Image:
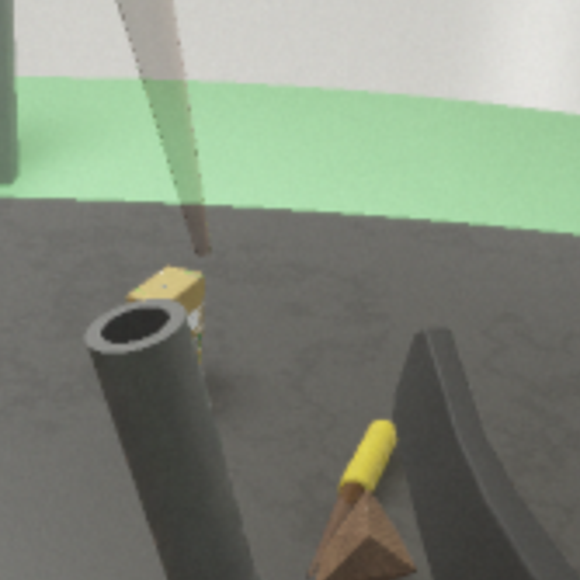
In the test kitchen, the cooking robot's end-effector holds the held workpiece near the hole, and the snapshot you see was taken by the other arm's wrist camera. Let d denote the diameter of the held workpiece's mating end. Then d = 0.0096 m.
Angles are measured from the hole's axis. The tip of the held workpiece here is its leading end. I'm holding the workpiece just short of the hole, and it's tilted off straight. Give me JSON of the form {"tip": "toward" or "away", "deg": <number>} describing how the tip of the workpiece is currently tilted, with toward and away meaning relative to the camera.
{"tip": "toward", "deg": 7.5}
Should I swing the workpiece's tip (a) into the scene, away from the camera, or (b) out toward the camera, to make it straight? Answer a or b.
a
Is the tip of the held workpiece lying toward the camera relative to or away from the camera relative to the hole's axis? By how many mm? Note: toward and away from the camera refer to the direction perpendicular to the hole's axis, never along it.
toward, 27.5 mm
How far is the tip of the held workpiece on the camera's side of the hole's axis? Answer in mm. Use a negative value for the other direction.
+27.5
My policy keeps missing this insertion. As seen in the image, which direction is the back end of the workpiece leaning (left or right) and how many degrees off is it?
Right, 2.7 degrees
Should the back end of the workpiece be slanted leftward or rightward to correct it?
It should be slanted leftward.
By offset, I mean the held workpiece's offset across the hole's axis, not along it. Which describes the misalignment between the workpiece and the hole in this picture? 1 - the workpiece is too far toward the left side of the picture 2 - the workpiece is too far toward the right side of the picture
2
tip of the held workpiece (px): (203, 254)
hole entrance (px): (135, 324)
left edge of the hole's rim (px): (100, 334)
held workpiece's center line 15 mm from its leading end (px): (176, 131)
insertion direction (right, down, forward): [0.27, 0.81, 0.51]
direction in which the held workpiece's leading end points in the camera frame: [0.23, 0.89, 0.40]
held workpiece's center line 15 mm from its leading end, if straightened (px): (172, 136)
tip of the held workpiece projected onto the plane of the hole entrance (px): (240, 394)
